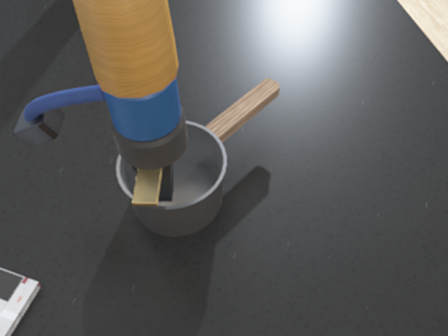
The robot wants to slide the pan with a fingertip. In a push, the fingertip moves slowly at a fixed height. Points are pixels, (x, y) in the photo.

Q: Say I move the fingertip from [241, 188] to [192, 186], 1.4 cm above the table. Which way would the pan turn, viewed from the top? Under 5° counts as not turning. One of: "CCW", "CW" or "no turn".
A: no turn
